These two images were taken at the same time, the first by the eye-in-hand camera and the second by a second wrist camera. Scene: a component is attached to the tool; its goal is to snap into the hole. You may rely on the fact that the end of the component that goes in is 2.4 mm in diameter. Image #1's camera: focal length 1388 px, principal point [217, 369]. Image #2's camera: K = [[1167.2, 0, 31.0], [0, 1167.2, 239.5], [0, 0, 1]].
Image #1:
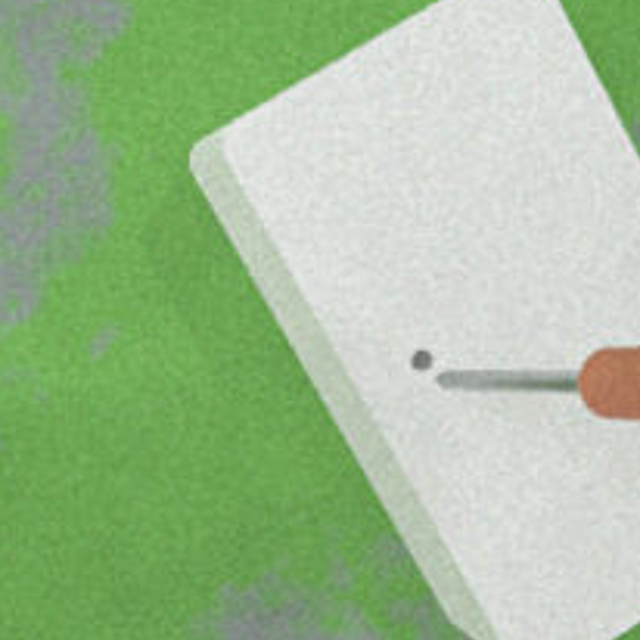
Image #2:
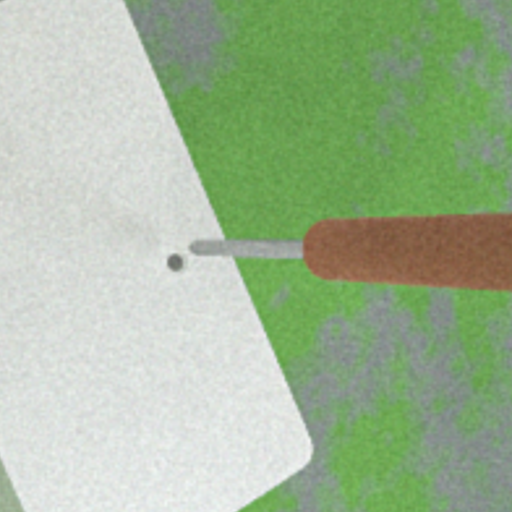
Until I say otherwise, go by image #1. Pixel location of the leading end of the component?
[434, 379]
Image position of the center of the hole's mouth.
[423, 361]
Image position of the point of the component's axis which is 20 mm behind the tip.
[512, 381]
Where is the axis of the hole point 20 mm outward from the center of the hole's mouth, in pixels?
[480, 375]
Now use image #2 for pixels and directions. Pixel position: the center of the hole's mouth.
[177, 262]
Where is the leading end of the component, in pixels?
[188, 247]
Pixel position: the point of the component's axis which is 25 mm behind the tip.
[268, 248]
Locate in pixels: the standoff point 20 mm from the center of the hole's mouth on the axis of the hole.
[253, 254]
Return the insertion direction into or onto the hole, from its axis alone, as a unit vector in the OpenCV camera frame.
[-0.39, 0.07, 0.92]
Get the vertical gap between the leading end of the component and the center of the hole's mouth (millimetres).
3
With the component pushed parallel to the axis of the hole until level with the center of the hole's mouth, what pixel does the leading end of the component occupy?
[176, 248]
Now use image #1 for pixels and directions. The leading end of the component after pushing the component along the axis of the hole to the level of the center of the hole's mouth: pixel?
[425, 377]
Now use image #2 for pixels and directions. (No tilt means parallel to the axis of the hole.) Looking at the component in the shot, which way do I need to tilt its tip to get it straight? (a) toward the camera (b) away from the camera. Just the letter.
a
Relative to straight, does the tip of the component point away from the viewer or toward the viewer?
away
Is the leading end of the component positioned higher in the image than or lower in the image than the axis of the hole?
higher
